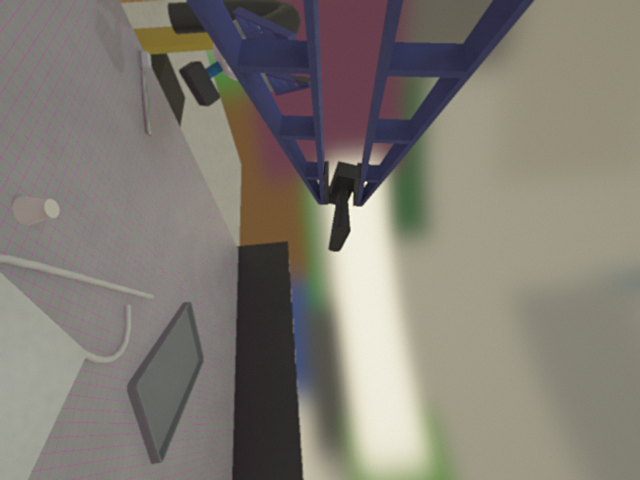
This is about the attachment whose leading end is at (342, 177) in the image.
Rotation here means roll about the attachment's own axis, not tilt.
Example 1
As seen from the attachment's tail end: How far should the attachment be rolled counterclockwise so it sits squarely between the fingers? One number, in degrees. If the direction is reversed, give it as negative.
13

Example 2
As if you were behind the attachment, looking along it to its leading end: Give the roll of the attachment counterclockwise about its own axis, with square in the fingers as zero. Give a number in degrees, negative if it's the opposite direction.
-13
